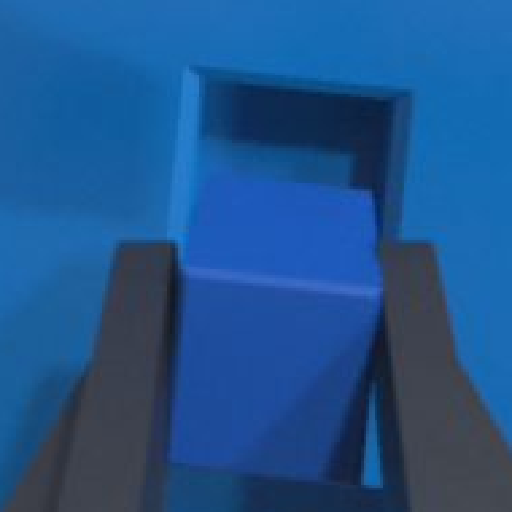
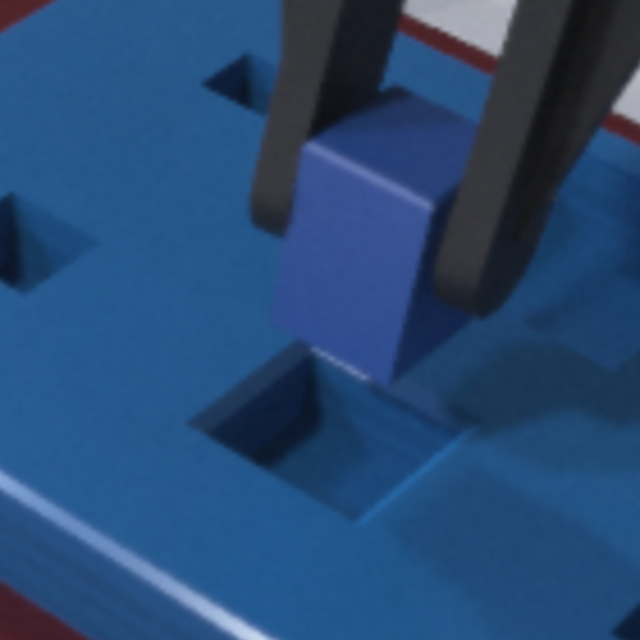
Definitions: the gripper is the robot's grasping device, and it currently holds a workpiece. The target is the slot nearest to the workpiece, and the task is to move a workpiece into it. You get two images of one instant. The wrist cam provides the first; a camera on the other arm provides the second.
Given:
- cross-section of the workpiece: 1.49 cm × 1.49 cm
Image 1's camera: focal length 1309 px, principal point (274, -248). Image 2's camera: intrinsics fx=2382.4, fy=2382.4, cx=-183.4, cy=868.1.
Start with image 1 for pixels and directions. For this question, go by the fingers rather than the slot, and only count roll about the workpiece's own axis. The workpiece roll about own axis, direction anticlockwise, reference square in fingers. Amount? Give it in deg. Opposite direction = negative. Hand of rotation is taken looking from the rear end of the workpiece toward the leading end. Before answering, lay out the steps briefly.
Across its leading end, its midline runs from (204, 252) to (357, 270)
Square in the fingers, that would run from (203, 260) to (357, 262)
So it's rolled about 6° clockwise
Answer: -6
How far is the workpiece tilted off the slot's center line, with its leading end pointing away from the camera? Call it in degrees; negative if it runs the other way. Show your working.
If it were straight, the workpiece would be seen about 22° from end-on
It's seen about 22° from end-on
Its rear end leans 22 - 22 = 0°
Answer: 0
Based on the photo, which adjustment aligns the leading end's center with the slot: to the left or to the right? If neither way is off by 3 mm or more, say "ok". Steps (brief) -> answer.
Leading end at (280, 261), slot at (287, 191)
Gap along the axis ≈ 11.6 mm
Pushed straight in, it lands at (284, 215)
Its miss has a component of 1.0 px to the left
Scale that way ≈ 10.09 px/mm
Offset = 1.0 / 10.09 = 0.1 mm
Answer: ok
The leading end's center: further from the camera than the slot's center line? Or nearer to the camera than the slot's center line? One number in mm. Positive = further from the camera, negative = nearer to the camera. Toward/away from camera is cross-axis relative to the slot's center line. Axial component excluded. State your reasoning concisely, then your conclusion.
Image 1: leading end at (280, 261), slot at (287, 191)
Image 2: leading end at (369, 325), slot at (335, 422)
Let g be the gap along the axis, d the offset away from image 1's camera, and s the offset to the right in image 1
s ≈ -0.1 mm
In image 1 it looks 6.0 mm out along the axis: 0.33 g + 0.94 d = 6.0
In image 2 it looks 10.3 mm out along the axis: 0.78 g + 0.57 d + 0.28 s = 10.3
Solving: g = 11.5 mm, d = 2.3 mm
Answer: 2.3
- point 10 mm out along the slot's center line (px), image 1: (284, 229)
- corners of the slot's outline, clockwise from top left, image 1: (198, 82), (396, 104), (376, 301), (178, 278)
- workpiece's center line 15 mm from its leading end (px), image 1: (274, 336)
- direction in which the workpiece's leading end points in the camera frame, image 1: [0.04, -0.01, 1.00]
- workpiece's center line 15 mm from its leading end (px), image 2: (398, 202)
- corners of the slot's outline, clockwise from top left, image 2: (206, 423), (316, 339), (465, 421), (357, 511)
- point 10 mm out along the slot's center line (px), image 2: (353, 347)
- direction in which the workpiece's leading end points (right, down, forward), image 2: [-0.01, 0.63, 0.78]
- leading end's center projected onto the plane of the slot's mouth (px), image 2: (349, 412)
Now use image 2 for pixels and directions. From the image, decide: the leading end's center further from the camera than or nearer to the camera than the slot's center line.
further
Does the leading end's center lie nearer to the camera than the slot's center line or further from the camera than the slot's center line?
further
